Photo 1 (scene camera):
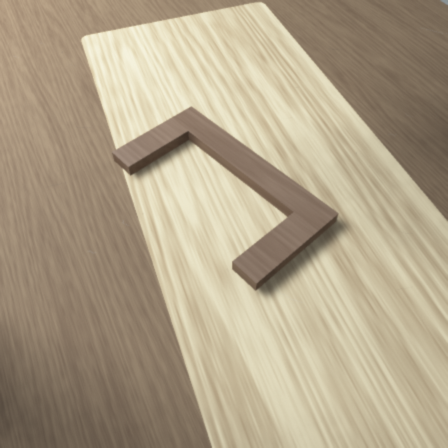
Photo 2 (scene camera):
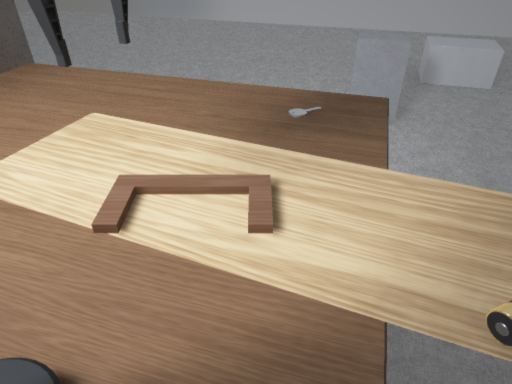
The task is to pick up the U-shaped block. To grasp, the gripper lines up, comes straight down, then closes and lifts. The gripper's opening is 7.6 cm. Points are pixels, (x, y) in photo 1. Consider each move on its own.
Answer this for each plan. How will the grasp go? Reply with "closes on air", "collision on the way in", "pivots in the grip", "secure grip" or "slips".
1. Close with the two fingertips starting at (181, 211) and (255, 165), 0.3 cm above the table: collision on the way in
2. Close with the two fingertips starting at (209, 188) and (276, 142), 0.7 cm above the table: secure grip
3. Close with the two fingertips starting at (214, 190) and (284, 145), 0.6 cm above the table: secure grip
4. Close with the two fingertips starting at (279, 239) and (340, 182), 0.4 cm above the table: collision on the way in
